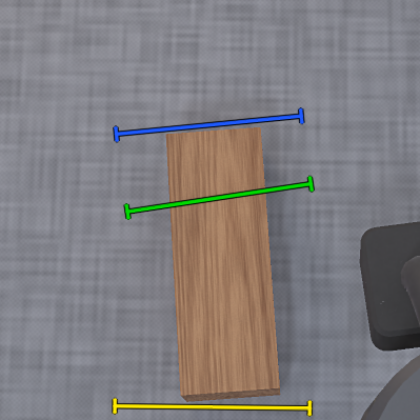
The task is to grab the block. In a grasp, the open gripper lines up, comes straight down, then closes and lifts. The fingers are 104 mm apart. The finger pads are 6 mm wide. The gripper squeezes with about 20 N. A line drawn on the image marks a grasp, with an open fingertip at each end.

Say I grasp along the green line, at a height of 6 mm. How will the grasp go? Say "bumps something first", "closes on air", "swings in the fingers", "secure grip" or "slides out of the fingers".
secure grip
